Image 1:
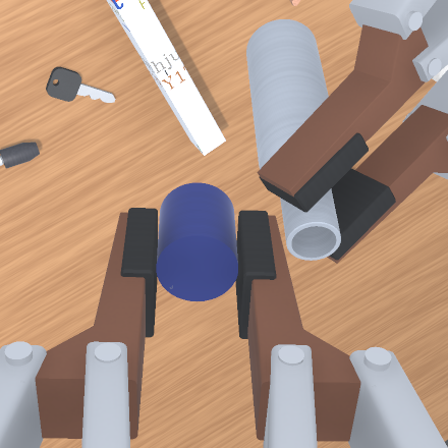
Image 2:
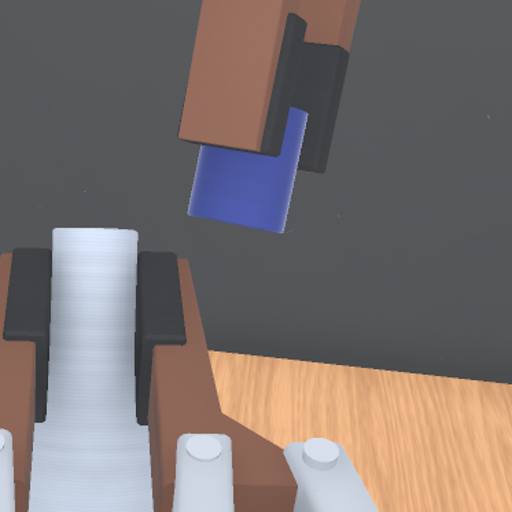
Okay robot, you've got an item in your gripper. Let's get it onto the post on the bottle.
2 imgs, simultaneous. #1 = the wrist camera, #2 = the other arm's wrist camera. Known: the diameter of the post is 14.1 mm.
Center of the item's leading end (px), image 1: (197, 214)
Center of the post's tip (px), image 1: (313, 242)
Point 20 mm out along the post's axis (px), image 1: (323, 301)
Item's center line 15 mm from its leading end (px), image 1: (197, 250)
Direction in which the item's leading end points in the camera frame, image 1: [-0.02, -0.57, 0.82]
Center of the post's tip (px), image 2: (95, 229)
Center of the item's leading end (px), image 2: (234, 224)
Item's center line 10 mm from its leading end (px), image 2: (245, 171)
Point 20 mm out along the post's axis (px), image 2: (99, 109)
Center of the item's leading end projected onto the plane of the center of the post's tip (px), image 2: (234, 238)
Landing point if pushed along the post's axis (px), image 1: (196, 206)
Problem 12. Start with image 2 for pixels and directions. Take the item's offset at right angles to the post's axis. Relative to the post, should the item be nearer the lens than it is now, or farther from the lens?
Nearer
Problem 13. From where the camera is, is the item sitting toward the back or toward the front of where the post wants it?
back
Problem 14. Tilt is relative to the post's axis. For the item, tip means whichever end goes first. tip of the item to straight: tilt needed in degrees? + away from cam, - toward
-4°
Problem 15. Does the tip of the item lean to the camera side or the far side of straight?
It leans to the far side, by 4°.
